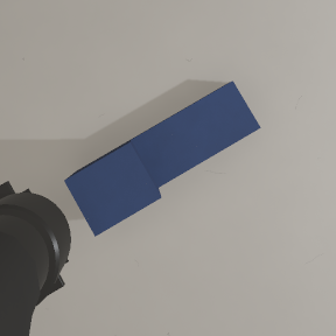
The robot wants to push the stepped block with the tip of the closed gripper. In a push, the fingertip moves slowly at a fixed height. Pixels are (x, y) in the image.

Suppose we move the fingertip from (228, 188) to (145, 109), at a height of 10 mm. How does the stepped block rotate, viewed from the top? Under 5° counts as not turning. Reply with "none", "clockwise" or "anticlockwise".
anticlockwise
